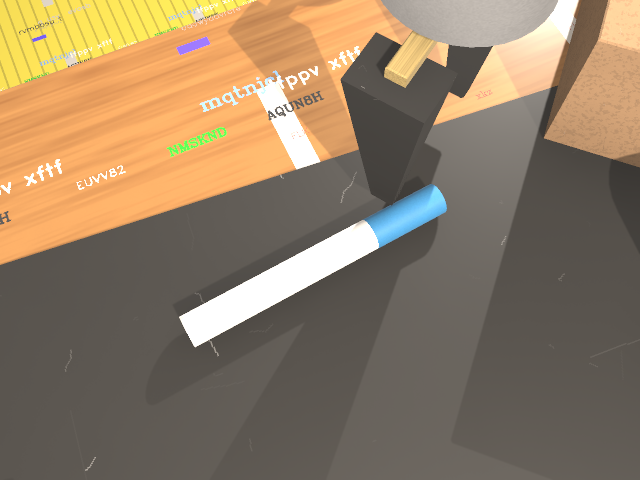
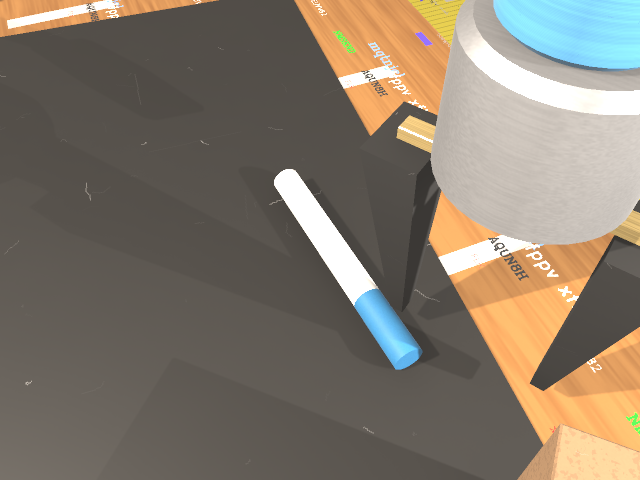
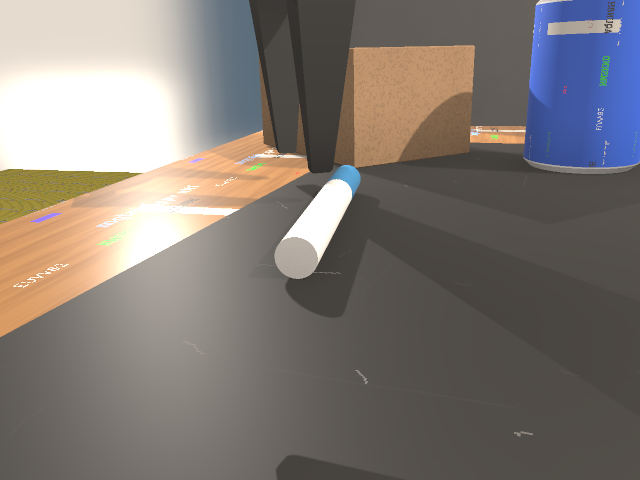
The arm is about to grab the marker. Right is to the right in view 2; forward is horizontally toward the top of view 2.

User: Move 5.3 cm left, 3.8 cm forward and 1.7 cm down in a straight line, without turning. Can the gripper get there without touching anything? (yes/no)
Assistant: no
